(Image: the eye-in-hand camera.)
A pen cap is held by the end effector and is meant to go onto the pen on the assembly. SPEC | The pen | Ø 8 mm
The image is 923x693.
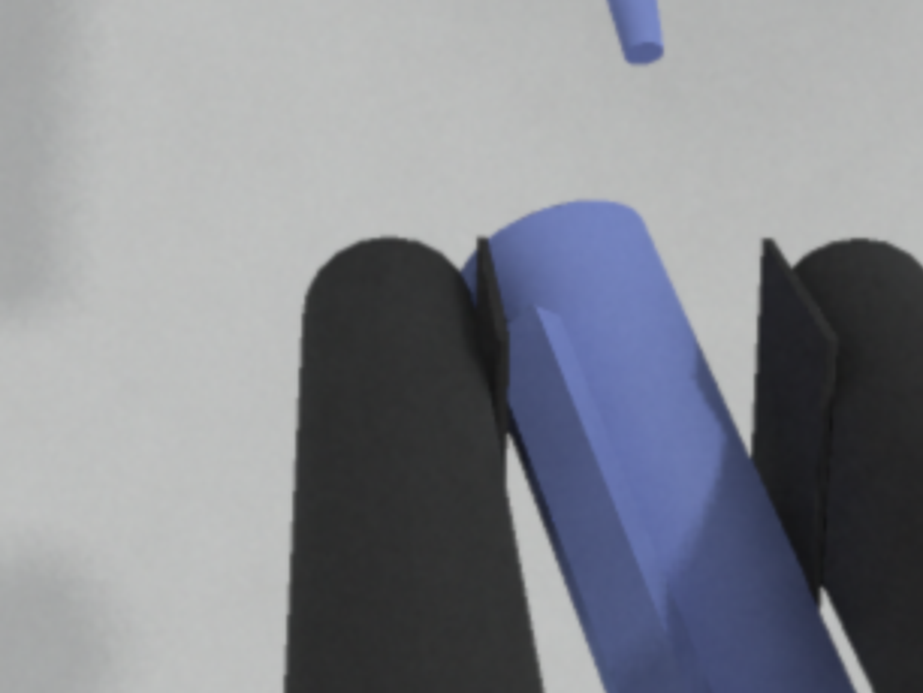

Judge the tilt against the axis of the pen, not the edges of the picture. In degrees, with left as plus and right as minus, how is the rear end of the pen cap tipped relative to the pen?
-11°

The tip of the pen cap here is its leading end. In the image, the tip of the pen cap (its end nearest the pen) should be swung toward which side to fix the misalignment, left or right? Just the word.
right

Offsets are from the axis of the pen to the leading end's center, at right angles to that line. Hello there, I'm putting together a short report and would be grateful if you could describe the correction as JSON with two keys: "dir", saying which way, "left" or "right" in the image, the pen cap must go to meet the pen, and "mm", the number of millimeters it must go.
{"dir": "right", "mm": 8}

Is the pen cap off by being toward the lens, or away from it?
Away from the lens, 10 mm.
